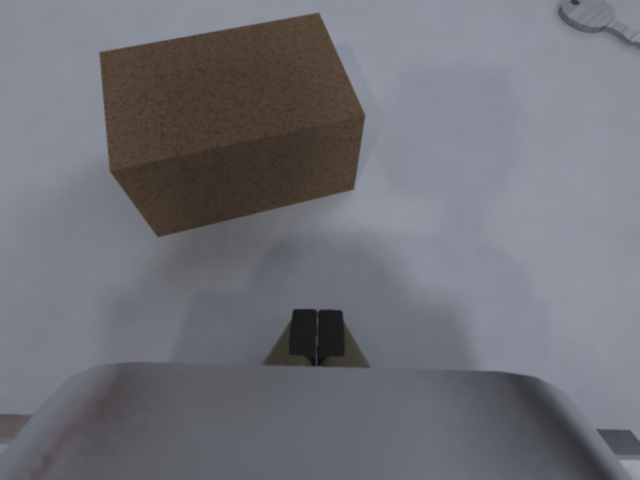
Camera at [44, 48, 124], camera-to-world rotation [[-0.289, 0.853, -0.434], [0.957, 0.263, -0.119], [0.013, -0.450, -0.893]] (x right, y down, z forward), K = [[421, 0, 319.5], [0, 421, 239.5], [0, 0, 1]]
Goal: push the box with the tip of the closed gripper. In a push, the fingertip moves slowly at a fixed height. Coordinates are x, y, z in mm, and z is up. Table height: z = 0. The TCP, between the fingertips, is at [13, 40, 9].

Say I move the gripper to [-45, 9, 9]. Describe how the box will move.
It slides, and turns counterclockwise by about 20° (seen from above).

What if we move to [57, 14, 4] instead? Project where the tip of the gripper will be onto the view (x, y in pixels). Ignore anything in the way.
[166, 462]

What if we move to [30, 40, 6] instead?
[298, 383]

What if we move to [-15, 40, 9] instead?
[344, 236]

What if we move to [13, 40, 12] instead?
[317, 318]
